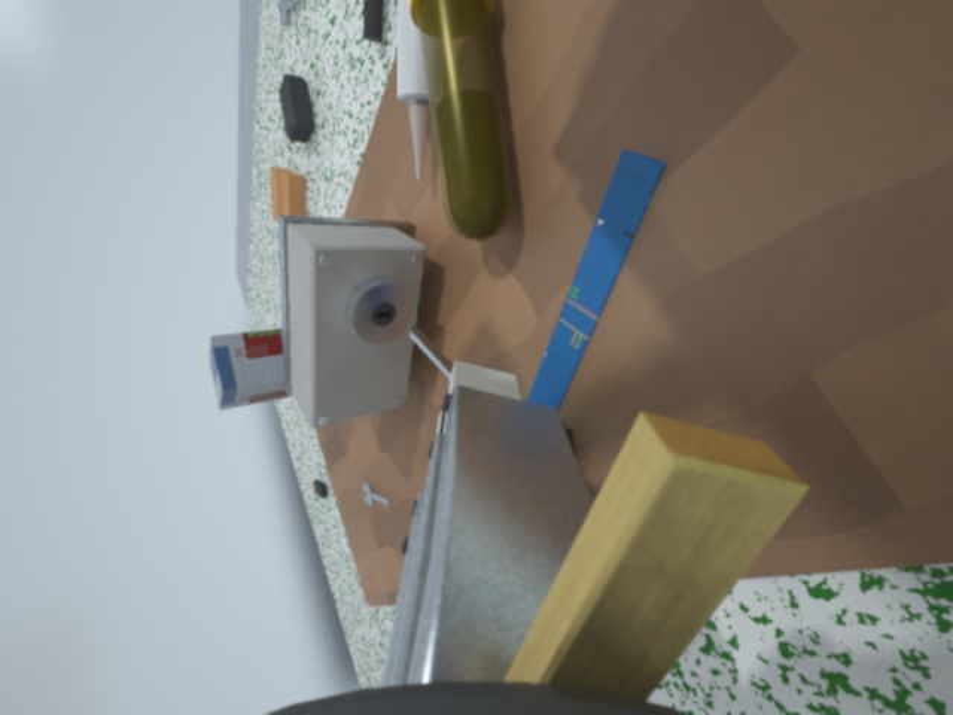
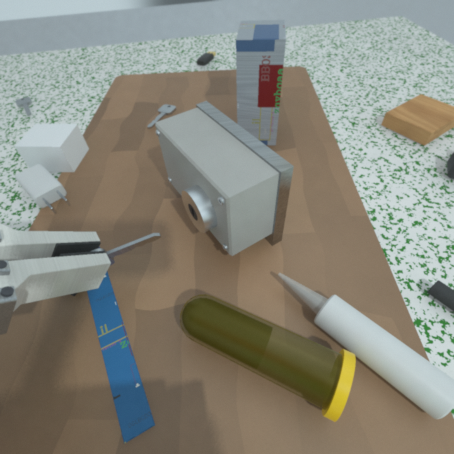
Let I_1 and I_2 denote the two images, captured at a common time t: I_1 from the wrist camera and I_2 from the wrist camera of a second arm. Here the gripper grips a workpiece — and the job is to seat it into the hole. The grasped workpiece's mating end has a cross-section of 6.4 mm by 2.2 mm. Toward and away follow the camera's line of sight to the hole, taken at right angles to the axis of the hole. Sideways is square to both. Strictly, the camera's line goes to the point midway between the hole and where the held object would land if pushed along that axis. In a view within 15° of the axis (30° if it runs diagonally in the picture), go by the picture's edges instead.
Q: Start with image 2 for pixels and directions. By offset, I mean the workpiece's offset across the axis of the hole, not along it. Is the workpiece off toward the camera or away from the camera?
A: toward the camera
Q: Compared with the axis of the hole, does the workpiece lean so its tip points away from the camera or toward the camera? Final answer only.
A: Toward
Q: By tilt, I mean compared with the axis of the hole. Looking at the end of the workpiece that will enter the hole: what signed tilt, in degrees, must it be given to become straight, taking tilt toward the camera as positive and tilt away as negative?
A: -18.6°
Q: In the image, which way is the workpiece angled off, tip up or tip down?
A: Tip down
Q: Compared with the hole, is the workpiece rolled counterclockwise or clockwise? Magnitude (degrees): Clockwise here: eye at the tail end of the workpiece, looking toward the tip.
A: Can't tell exactly from this view: probably between 18.0° clockwise and 13.0° counterclockwise. I'd look again from closer, or from another side.
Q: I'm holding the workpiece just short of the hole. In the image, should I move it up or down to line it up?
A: up
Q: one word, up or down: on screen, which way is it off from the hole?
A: down
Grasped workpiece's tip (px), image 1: (411, 328)
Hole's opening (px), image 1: (384, 314)
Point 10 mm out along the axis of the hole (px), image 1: (393, 323)
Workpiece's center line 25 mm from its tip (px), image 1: (448, 367)
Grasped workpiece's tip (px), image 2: (160, 235)
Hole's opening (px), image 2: (192, 212)
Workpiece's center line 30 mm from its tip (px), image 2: (115, 252)
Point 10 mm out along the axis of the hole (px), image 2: (179, 218)
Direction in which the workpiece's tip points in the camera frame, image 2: [0.93, -0.37, 0.01]
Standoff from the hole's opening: 26.1 mm
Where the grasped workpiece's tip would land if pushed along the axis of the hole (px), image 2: (196, 216)
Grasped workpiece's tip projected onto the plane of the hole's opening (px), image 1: (384, 304)
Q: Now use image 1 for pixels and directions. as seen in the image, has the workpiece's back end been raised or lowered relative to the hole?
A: it's been lowered.
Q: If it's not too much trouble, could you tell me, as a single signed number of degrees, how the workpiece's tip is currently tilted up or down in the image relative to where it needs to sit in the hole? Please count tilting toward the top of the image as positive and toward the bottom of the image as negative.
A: +4.2°
